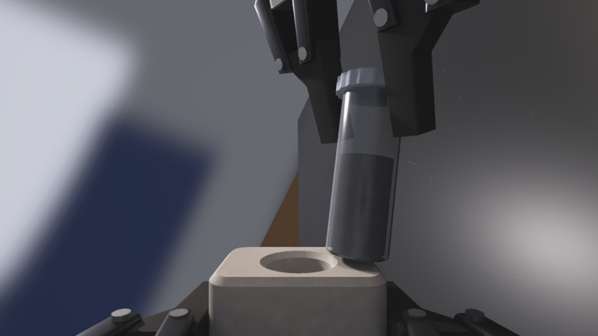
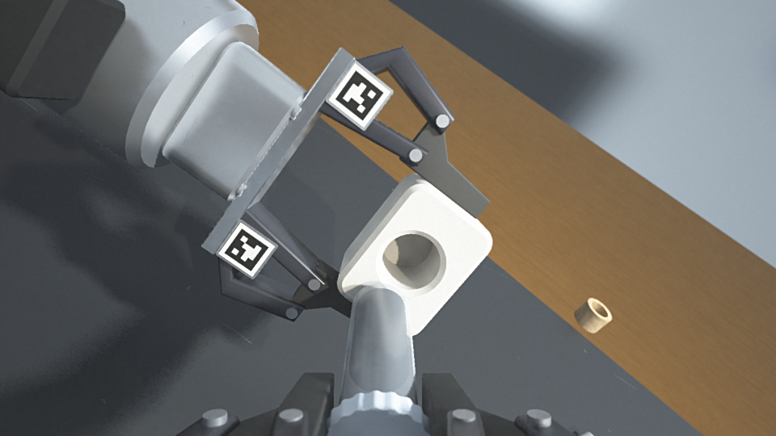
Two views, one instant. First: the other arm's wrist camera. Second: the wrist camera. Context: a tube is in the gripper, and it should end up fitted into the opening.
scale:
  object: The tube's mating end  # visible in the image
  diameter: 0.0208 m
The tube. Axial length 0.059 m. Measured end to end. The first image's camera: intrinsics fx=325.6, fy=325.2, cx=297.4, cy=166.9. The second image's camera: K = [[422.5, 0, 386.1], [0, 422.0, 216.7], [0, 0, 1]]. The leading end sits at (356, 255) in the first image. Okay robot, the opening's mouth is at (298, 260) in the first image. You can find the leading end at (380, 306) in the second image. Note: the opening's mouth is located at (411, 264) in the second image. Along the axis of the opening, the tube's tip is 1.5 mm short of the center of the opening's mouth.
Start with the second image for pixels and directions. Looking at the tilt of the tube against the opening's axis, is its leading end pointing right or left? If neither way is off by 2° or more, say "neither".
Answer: neither

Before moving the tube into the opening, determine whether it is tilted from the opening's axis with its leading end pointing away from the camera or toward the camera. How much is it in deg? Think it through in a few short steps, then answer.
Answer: Leading end at (380, 306)
50 mm back along its center line: (378, 418)
If it were straight, that would be at (380, 394)
The difference has a component of 25.1 px away from the camera
At about 3.45 px/mm, that's 25.1 / 3.45 = 7.3 mm
Its rear end leans asin(7.3 / 50) = 8° that way, so its leading end points toward the camera
=> toward, 8°

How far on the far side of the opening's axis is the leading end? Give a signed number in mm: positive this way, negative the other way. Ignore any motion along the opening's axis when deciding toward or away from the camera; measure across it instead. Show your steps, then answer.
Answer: The second image: leading end at (380, 306), opening at (411, 264)
The first image: leading end at (356, 255), opening at (298, 260)
Let g be the gap along the axis, d the offset away from the second image's camera, and s the offset to the right in the second image
s ≈ -12.2 mm
In the second image it looks 12.9 mm out along the axis: 0.34 g + 0.93 d + 0.11 s = 12.9
In the first image it looks 1.7 mm out along the axis: 0.96 g + 0.19 d + 0.2 s = 1.7
Solving: g = 1.4 mm, d = 14.8 mm
=> 14.8

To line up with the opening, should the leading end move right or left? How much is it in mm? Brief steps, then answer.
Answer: Leading end at (380, 306), opening at (411, 264)
Gap along the axis ≈ 1.5 mm
Pushed straight in, it lands at (380, 304)
Its miss has a component of 33.7 px left
Scale that way ≈ 2.75 px/mm
Offset = 33.7 / 2.75 = 12.3 mm
=> right, 12.3 mm
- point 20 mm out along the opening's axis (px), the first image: (298, 199)
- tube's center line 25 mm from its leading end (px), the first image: (364, 180)
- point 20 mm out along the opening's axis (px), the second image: (415, 285)
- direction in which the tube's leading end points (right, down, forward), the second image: [0.00, -0.37, 0.93]
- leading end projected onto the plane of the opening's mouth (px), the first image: (356, 259)

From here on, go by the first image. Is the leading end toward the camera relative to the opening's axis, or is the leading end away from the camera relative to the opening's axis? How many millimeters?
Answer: away, 2.6 mm
